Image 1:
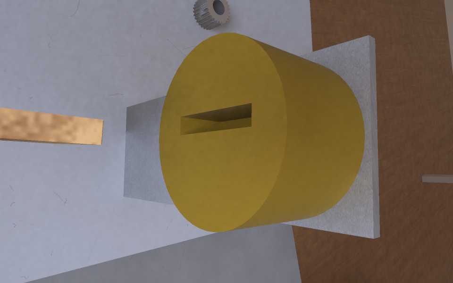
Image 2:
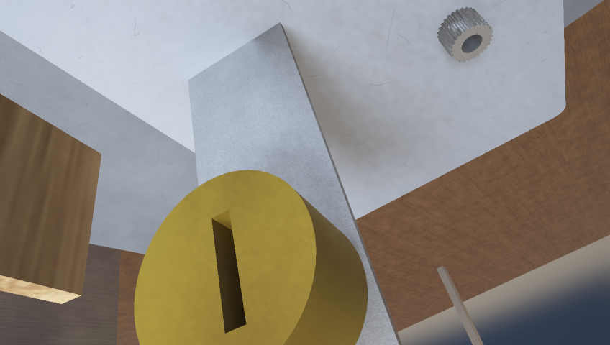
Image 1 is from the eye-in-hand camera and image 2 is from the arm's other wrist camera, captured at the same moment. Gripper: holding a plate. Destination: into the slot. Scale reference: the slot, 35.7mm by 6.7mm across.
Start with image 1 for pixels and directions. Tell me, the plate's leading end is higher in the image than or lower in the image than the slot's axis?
Lower
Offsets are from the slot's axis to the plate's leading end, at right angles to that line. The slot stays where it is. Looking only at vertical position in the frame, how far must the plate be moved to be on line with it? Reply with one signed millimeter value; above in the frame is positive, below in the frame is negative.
+7.3 mm
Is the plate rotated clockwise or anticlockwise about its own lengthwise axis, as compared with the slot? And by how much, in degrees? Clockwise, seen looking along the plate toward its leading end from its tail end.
3.1° clockwise
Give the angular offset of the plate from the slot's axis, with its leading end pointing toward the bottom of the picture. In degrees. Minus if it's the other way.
0.7
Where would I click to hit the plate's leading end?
(76, 133)
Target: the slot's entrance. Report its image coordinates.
(211, 121)
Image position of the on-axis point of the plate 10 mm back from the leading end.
(28, 129)
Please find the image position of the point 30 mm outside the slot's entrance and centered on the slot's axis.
(121, 109)
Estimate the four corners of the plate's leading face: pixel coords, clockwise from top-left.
(57, 125), (104, 119), (102, 145), (56, 143)
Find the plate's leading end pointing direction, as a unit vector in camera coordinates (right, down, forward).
[0.75, 0.07, 0.66]
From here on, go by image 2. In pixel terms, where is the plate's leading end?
(84, 221)
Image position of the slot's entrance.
(227, 265)
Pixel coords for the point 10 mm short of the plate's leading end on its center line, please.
(39, 202)
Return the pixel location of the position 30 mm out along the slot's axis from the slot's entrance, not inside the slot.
(147, 229)
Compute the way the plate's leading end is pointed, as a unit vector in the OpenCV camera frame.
[0.43, 0.46, 0.78]
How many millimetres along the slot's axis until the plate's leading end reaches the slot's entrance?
40.4 mm
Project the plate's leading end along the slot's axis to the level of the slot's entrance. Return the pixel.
(206, 270)
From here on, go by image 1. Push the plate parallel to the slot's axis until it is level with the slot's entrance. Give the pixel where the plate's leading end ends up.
(208, 143)
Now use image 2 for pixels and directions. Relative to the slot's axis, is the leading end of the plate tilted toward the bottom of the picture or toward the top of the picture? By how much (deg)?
0.4° down
